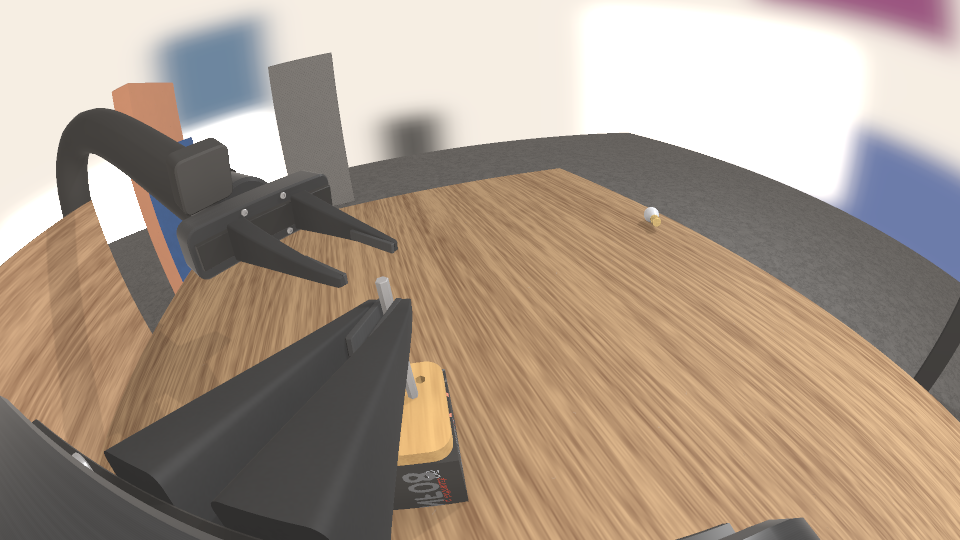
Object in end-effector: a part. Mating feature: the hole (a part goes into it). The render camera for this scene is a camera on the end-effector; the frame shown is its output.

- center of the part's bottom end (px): [413, 395]
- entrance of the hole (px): [420, 379]
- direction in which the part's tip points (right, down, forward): [0.07, 0.86, 0.51]
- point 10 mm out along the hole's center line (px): [416, 364]
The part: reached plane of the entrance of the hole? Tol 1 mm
yes
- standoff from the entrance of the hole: 0.0002 m
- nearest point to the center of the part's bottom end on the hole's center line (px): [420, 379]
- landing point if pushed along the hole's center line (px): [413, 395]
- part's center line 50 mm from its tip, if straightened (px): [388, 305]
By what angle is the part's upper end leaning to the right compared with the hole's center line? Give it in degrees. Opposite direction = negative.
0
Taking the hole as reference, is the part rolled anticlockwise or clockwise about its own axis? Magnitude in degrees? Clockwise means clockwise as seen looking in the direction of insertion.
Unclear from this view: somewhere between 18° clockwise and 13° anticlockwise. I'd look again from closer, or from another side.
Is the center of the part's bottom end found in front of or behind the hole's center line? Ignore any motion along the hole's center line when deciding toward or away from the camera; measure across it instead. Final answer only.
in front
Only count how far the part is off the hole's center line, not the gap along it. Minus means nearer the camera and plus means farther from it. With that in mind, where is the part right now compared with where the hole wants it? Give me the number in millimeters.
-8.6 mm
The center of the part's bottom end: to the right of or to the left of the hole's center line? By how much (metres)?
left, 0.0049 m
